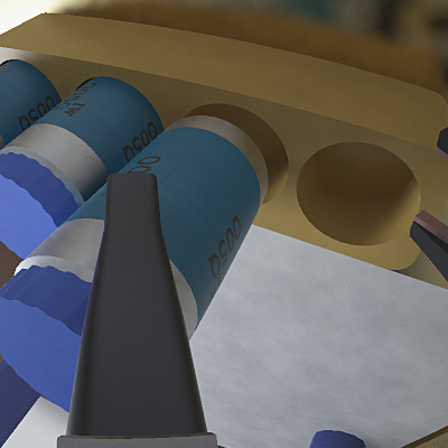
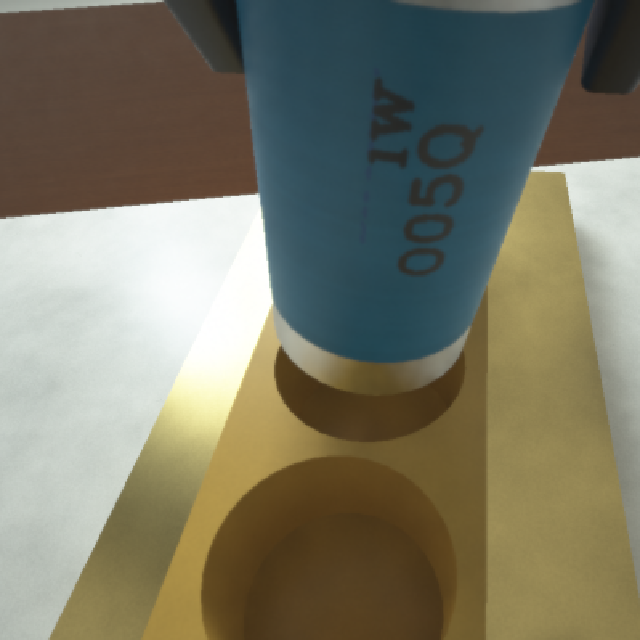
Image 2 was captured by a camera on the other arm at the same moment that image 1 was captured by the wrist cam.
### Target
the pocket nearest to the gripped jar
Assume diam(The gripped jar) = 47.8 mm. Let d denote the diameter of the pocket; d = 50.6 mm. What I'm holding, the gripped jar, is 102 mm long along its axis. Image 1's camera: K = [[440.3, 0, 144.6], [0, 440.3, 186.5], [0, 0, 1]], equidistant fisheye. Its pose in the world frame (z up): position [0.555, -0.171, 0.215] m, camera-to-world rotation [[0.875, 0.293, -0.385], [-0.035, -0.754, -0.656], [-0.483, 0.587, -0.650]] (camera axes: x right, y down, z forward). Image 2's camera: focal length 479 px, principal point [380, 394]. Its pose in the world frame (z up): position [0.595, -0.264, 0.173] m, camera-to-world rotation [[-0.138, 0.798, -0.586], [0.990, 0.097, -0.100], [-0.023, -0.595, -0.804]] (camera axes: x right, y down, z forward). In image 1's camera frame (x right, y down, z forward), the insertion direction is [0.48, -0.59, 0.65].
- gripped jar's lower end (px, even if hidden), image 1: [210, 170]
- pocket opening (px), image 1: [229, 158]
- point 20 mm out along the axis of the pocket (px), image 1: [210, 187]
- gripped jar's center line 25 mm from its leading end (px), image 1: [185, 203]
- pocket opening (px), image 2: [369, 359]
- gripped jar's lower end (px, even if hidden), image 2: [371, 321]
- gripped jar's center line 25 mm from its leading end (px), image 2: [381, 239]
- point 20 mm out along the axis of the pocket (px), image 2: [366, 303]
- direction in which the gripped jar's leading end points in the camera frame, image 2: [-0.10, 0.56, 0.82]
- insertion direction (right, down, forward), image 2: [0.02, 0.59, 0.80]
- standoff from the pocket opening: 10.6 mm
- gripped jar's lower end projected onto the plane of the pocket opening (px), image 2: [372, 349]
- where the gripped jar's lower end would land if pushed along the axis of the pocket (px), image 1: [220, 155]
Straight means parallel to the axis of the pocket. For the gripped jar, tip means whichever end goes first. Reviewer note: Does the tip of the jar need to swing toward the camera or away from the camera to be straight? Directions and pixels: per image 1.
The tip needs to swing 7° toward the camera.
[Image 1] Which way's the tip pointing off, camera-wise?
Away from the camera.
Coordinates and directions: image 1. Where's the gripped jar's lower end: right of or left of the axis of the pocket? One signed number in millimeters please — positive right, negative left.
-3.6
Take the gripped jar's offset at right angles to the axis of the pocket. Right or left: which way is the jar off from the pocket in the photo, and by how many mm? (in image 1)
Left, 3.6 mm
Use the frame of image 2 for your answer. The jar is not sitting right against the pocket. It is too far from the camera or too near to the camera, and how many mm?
Too far from the camera, by 3.7 mm.
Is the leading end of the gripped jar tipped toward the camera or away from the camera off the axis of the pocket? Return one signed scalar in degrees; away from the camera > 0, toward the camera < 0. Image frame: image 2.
+3
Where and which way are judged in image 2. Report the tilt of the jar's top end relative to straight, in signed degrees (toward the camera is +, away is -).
+3°
